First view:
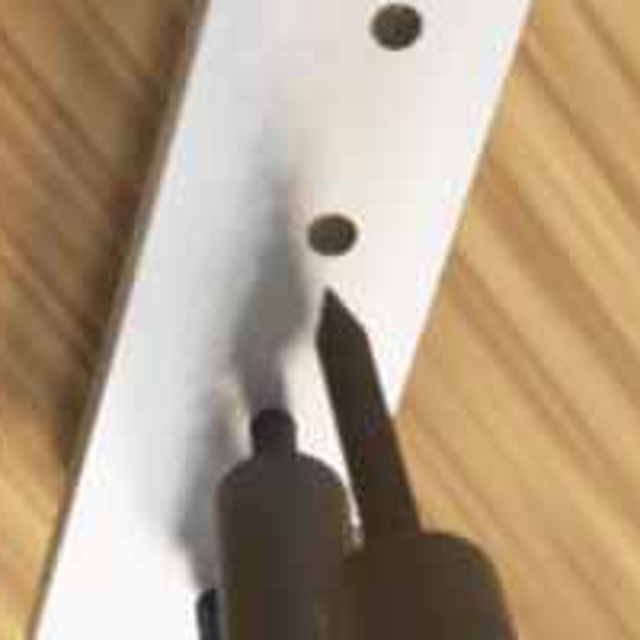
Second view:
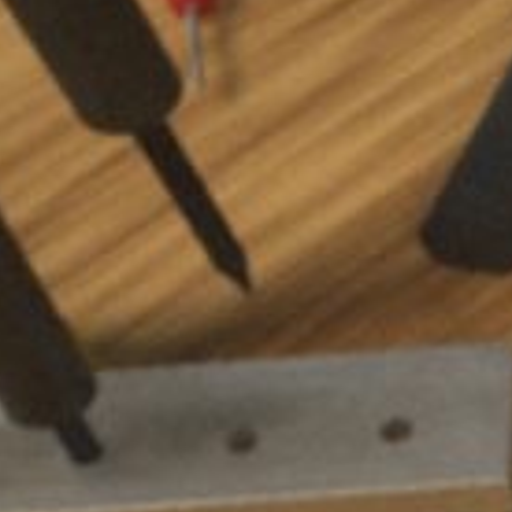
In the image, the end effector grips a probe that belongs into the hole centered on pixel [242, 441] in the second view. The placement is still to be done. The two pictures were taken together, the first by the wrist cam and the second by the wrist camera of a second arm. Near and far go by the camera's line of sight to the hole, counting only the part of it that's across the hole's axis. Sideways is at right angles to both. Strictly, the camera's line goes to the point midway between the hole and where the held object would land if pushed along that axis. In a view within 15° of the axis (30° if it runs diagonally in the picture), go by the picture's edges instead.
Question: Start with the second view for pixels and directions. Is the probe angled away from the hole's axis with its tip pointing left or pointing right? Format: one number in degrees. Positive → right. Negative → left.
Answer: +6
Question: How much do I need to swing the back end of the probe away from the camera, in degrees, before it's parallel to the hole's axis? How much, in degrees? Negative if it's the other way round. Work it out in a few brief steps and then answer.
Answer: Tip at [250, 294]
30 mm back along its center line: [148, 125]
If it were straight, that would be at [167, 108]
The difference has a component of 8.9 px toward the camera
At about 5.09 px/mm, that's 8.9 / 5.09 = 1.7 mm
Its back end leans asin(1.7 / 30) = 3° that way, so its tip points away from the camera
Answer: +3
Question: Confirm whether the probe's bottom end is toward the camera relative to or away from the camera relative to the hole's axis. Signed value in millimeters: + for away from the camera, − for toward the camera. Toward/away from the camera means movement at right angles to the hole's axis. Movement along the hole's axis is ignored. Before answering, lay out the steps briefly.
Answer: The second view: tip at [250, 294], hole at [242, 441]
The first view: tip at [328, 289], hole at [332, 235]
Let g be the gap along the axis, d the offset away from the second view's camera, and s the offset to the right in the second view
s ≈ 9.5 mm
In the second view it looks 17.4 mm out along the axis: 0.73 g + 0.68 d - 0.02 s = 17.4
In the first view it looks -1.1 mm across the axis (right is positive): -1.0 d - 0.02 s = -1.1
Solving: g = 23.2 mm, d = 0.9 mm
Answer: +0.9
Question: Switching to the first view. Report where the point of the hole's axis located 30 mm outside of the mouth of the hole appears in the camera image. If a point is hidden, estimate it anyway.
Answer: [366, 432]
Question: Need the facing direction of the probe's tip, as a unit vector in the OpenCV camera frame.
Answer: [-0.09, -0.46, 0.88]
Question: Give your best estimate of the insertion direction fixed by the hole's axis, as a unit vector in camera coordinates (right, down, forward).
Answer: [-0.02, -0.39, 0.92]
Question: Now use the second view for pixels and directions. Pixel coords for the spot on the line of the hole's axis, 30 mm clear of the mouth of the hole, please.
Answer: [163, 284]
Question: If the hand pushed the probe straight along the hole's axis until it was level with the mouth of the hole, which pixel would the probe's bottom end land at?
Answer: [304, 413]
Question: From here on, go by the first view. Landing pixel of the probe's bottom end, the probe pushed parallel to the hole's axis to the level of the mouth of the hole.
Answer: [305, 148]
